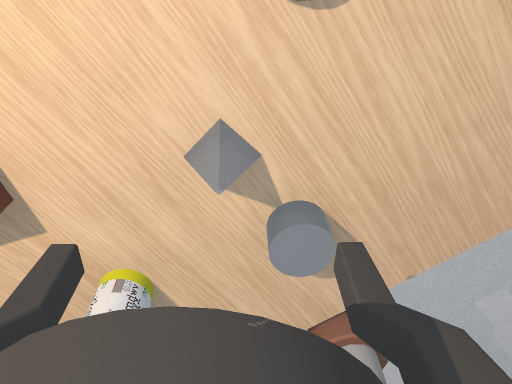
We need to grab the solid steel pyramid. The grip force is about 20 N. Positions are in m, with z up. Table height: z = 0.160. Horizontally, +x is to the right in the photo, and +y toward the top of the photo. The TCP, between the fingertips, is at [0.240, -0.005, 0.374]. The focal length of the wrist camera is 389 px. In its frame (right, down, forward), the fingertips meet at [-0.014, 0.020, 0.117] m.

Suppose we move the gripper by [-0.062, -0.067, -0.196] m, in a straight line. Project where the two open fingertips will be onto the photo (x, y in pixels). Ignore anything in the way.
[109, 164] and [202, 164]

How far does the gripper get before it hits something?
About 0.178 m

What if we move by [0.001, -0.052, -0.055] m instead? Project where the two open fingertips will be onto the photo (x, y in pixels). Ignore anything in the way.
[148, 265] and [303, 264]

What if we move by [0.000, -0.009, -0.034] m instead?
[118, 218] and [314, 217]
